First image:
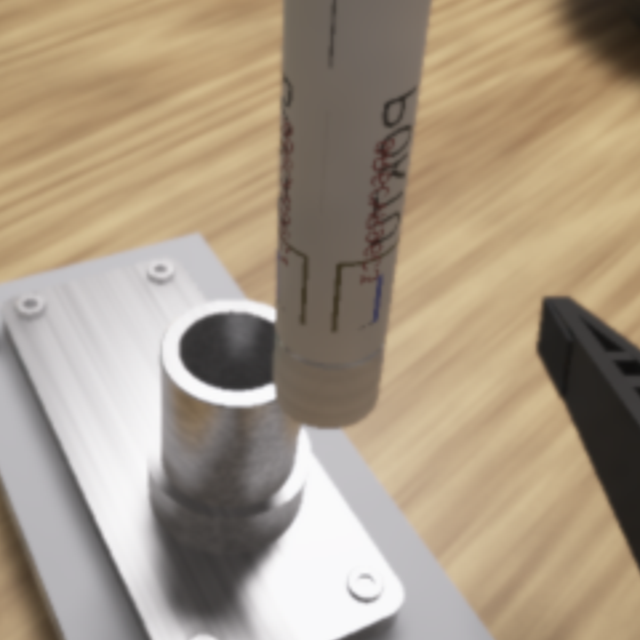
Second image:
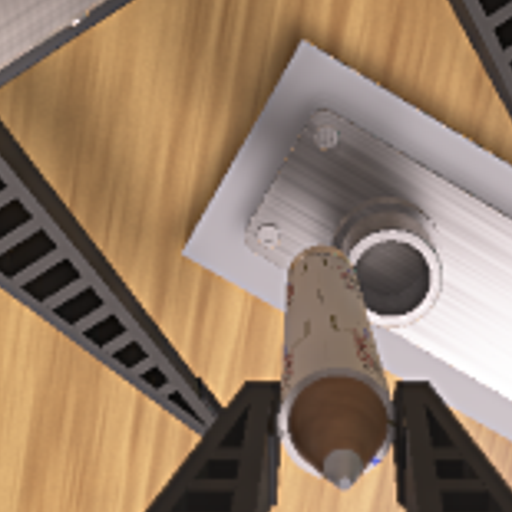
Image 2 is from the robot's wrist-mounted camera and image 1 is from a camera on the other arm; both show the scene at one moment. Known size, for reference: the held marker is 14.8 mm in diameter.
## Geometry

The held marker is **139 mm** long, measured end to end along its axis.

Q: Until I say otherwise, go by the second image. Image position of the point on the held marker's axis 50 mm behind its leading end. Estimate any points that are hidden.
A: [326, 323]

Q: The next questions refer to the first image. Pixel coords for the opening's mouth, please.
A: [235, 349]

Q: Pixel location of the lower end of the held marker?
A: [325, 392]

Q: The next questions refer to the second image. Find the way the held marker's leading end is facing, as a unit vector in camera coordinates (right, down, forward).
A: [-0.04, -0.23, 0.97]

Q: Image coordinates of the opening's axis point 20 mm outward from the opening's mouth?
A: [395, 300]

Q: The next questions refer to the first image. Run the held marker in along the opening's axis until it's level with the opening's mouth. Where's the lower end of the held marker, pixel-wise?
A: [325, 395]

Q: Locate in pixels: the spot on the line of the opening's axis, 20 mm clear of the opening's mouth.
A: [243, 242]

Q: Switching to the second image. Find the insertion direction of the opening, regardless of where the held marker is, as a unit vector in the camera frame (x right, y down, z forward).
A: [0.00, -0.29, 0.96]

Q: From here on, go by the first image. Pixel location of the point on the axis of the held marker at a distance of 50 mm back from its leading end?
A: [350, 81]

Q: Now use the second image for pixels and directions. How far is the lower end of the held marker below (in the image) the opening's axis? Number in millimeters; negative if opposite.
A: -0.3

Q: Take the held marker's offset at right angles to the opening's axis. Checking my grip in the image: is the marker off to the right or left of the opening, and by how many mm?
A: Left, 15.2 mm

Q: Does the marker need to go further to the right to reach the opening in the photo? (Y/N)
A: Y

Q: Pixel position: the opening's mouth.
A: [391, 279]

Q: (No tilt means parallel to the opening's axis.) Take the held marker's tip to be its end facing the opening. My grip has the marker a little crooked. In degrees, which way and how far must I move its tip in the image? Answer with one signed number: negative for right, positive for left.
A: -2°

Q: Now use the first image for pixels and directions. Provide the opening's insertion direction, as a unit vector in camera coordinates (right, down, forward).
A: [-0.07, 0.75, 0.66]

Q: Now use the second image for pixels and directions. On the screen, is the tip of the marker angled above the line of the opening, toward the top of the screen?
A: No

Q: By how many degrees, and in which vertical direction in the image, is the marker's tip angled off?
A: 3° down

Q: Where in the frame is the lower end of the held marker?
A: [321, 278]

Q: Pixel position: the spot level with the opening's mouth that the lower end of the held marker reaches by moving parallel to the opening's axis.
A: [321, 277]

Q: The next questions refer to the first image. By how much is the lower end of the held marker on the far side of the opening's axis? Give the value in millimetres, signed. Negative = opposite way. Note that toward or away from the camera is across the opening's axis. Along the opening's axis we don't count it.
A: -7.2
